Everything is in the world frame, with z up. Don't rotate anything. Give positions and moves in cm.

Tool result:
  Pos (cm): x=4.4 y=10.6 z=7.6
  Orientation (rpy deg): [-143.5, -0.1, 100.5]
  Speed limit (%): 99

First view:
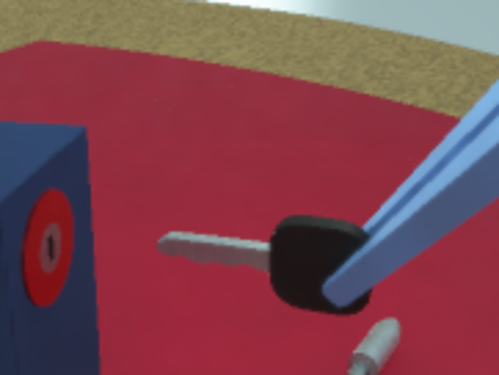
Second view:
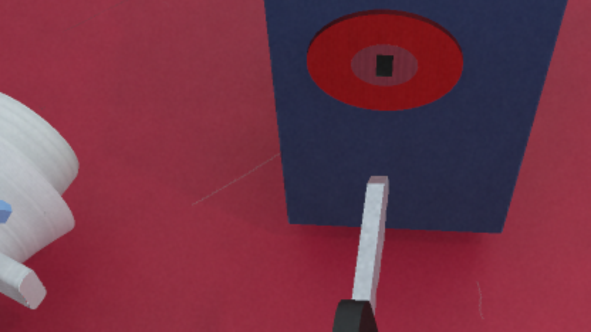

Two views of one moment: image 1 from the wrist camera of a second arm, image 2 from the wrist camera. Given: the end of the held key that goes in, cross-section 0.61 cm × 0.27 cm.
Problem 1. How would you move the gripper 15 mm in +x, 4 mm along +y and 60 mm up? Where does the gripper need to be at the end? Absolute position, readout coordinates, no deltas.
x=5.9 y=11.0 z=13.6
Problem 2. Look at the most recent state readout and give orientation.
[-143.5, -0.1, 100.5]
